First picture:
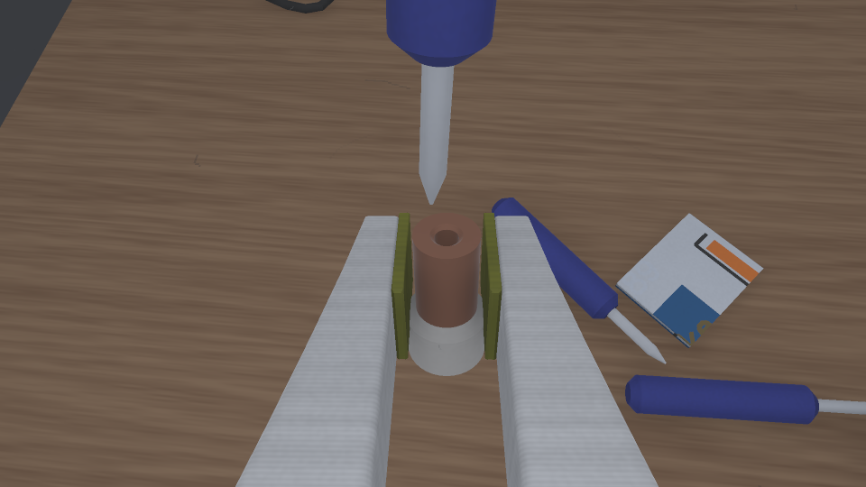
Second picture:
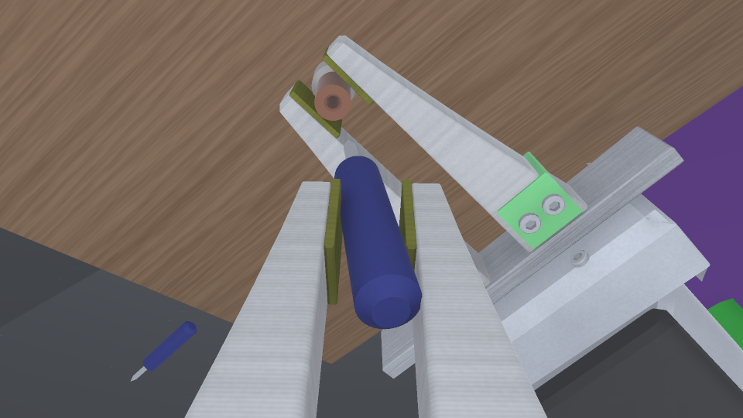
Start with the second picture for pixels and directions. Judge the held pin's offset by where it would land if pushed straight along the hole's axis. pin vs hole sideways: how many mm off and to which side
3.8 mm, right
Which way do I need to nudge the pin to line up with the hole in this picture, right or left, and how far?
Left, 3.8 mm
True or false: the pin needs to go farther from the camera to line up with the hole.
False
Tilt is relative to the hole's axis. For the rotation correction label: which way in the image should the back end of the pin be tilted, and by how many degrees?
Left, 5°
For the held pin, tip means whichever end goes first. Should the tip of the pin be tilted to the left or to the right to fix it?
The tip should be tilted to the right.
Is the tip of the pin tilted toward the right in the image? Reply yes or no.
no
